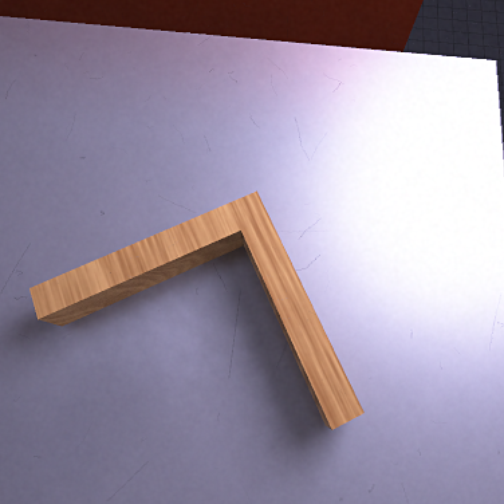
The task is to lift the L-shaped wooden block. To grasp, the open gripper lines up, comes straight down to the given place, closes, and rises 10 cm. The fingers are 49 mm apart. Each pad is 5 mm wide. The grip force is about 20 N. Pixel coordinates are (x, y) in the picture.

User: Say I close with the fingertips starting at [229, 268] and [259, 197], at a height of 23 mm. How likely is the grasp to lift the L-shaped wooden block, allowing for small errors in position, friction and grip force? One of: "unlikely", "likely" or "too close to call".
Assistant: too close to call
